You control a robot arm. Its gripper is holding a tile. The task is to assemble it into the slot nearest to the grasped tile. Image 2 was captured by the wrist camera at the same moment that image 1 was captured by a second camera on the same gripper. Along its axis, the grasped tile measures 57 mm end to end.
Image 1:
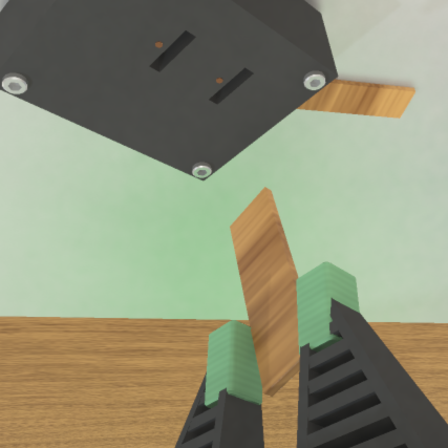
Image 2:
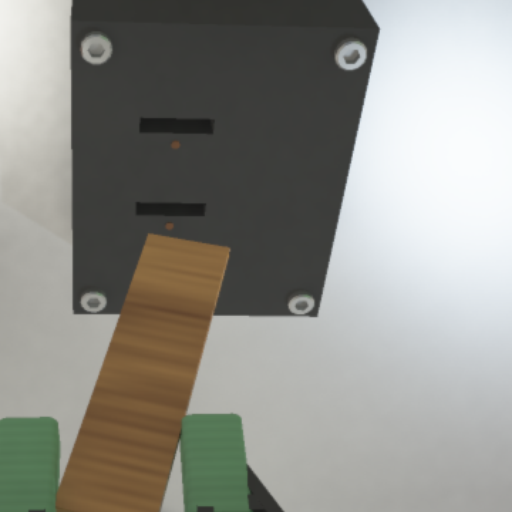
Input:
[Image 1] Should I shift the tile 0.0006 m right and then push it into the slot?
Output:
No. That move goes the wrong way. Tilt the tile's back end 4 degrees left and 20 degrees away from the camera, pivoting on its tip. Twist it 2 degrees clockwise, as seen from its back end. Move the tile 0.0006 m left. Then guide it straight in.
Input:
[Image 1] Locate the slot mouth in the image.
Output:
(230,86)
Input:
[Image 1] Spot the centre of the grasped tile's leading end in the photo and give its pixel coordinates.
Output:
(250,208)
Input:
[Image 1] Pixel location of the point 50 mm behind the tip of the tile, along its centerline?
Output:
(285,345)
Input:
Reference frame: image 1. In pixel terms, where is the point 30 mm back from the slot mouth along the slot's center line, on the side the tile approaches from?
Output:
(241,162)
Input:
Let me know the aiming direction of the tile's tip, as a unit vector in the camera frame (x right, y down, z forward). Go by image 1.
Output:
[-0.19, -0.57, 0.80]
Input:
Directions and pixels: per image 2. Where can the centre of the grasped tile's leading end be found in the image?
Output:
(188,243)
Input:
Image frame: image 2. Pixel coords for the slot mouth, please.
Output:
(176,125)
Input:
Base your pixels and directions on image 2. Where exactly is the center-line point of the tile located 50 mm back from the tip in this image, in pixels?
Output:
(116,477)
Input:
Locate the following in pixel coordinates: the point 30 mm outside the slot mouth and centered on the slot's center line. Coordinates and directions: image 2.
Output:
(186,197)
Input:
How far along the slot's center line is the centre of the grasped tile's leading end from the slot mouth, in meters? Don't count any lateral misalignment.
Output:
0.0463 m
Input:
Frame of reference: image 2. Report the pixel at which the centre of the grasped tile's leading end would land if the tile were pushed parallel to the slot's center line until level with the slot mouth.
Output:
(173,125)
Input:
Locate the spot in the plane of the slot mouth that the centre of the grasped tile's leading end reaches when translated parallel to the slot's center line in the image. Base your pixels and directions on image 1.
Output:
(232,85)
